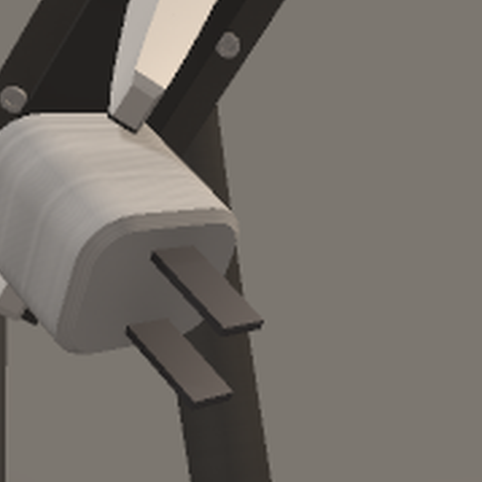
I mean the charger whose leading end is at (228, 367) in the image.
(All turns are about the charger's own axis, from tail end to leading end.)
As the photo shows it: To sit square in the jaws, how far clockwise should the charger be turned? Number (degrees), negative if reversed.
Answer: 18

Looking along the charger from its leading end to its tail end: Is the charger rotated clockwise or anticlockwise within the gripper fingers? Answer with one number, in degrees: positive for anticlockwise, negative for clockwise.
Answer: 18

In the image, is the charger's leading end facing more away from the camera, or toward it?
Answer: Toward
